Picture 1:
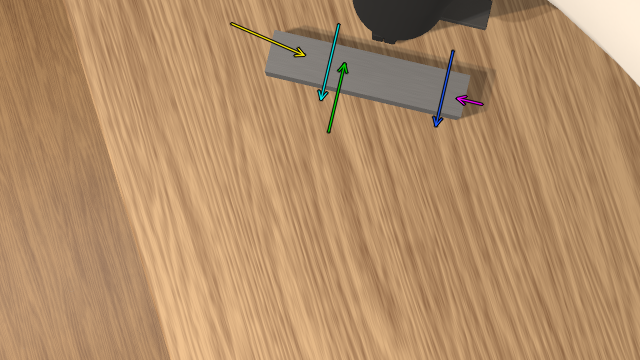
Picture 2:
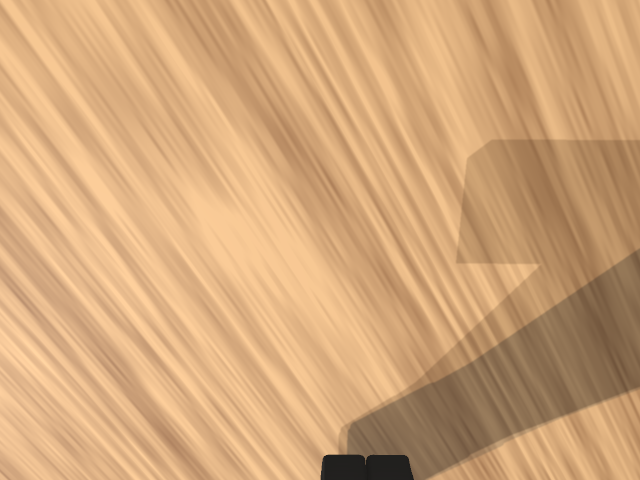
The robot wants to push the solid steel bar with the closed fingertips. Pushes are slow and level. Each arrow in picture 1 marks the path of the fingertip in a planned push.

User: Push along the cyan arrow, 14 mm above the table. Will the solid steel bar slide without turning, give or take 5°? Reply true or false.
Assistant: false
